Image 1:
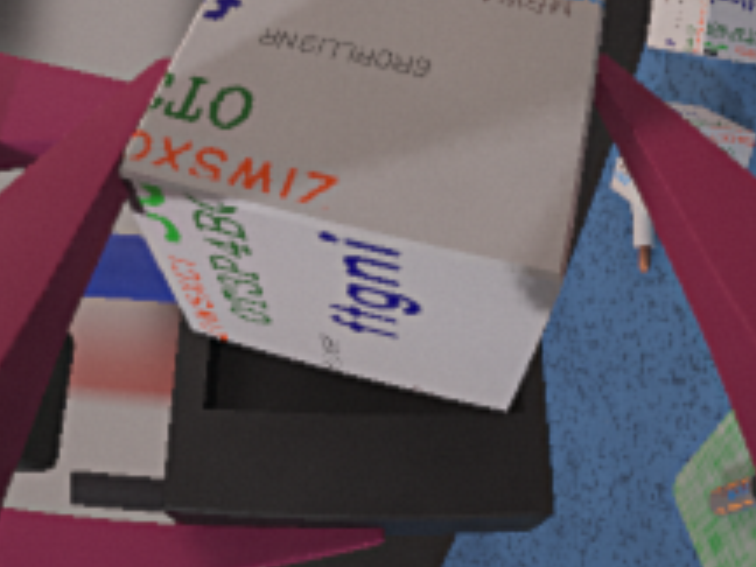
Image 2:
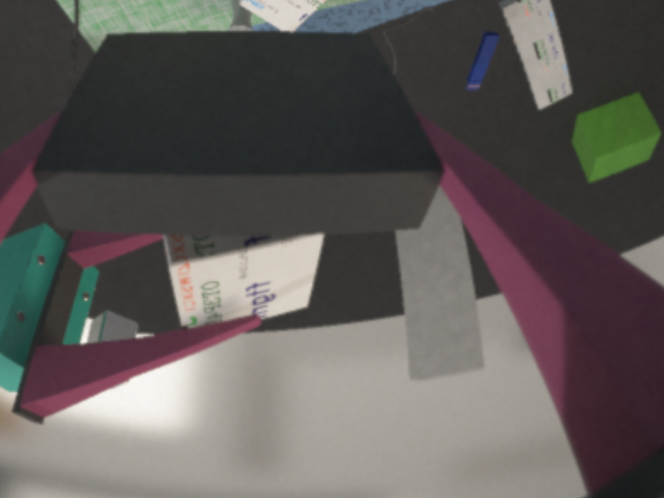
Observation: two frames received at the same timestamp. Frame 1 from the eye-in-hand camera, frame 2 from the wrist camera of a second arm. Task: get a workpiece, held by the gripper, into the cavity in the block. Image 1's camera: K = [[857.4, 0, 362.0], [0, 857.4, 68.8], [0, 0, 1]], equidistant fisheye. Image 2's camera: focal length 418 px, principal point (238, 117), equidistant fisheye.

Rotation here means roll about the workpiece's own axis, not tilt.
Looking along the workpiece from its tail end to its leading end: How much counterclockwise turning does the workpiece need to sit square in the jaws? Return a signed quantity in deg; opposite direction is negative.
+15

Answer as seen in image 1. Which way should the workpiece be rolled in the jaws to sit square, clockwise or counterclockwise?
Counterclockwise

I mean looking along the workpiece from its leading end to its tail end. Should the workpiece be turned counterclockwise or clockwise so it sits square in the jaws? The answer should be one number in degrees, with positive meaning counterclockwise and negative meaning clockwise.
-15

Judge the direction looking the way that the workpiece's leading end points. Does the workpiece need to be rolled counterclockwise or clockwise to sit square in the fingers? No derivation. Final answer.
Counterclockwise
